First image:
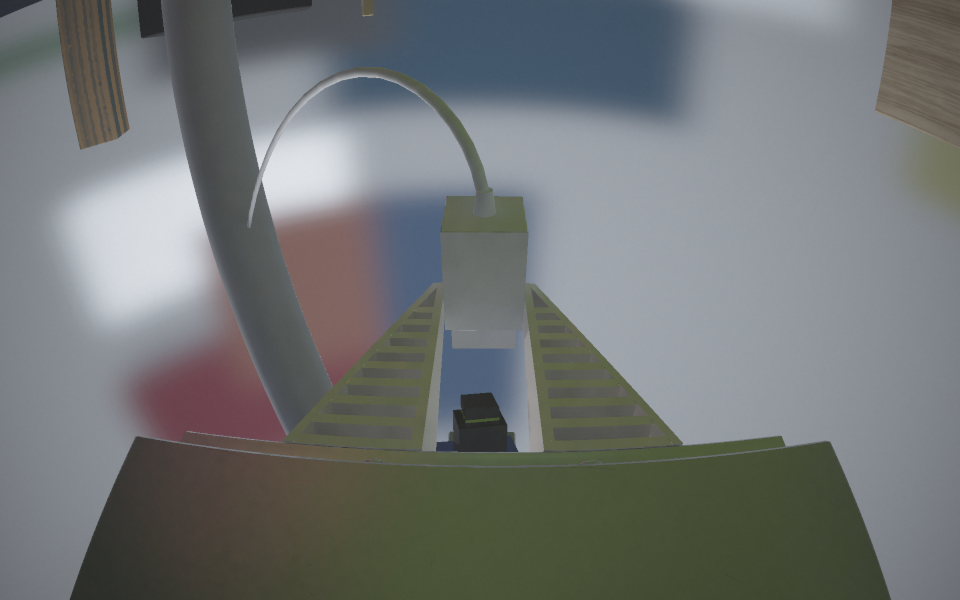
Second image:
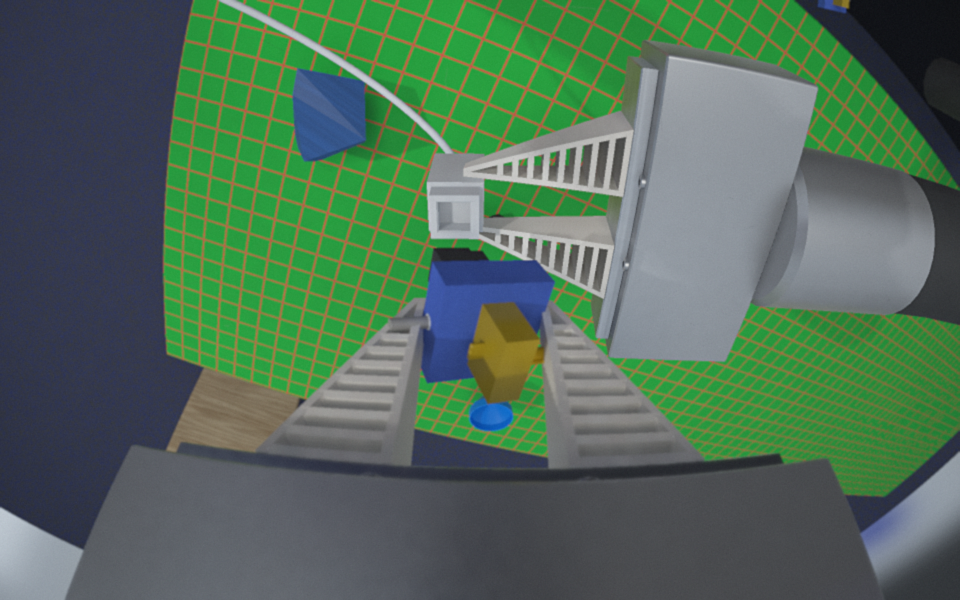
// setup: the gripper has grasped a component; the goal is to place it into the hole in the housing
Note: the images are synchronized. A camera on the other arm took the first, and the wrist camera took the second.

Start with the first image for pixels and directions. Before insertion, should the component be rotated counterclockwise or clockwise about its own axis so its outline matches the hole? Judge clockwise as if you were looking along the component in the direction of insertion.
counterclockwise
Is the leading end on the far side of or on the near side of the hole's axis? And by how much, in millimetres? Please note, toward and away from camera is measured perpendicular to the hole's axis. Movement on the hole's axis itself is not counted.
0.2 mm to the far side
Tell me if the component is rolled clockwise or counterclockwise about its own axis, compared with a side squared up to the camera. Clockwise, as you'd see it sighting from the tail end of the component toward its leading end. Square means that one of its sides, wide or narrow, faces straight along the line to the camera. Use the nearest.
clockwise
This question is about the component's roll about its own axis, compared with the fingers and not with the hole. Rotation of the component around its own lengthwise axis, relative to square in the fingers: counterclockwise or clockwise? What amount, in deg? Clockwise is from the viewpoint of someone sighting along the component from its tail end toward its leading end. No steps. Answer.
12° clockwise
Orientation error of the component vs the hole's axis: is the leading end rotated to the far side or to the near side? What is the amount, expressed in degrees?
22° to the far side
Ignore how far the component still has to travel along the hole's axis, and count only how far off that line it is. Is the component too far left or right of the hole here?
left
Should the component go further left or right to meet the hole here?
right
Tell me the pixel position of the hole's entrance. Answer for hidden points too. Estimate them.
(483, 328)
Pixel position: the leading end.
(479, 400)
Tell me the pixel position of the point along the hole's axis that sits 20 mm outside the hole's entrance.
(483, 377)
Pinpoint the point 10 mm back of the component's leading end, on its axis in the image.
(479, 426)
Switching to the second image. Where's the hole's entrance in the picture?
(454, 217)
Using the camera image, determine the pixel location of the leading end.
(447, 263)
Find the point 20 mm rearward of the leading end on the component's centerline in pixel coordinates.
(470, 302)
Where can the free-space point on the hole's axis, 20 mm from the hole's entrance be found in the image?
(450, 247)
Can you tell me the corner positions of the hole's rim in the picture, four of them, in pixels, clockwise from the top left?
(437, 202), (470, 203), (470, 231), (438, 231)
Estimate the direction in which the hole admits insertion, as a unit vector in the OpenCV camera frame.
[0.02, -0.61, 0.79]
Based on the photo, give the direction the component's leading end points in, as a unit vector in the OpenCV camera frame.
[-0.36, -0.58, 0.73]
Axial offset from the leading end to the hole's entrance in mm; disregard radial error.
30.8 mm
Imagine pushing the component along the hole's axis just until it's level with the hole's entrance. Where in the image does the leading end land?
(453, 214)
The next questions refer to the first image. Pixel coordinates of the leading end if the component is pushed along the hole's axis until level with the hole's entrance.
(479, 328)
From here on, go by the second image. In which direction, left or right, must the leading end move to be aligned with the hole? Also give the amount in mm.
0.3 mm right
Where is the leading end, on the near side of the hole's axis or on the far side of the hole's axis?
near side
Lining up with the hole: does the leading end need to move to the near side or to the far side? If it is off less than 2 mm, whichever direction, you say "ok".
ok
